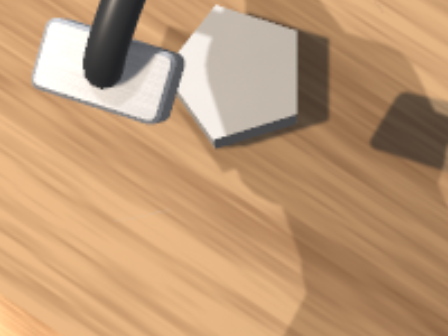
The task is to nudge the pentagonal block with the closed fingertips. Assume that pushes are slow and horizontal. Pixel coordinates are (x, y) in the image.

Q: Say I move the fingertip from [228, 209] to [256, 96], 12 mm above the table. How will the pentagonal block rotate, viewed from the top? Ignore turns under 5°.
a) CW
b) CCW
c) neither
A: b
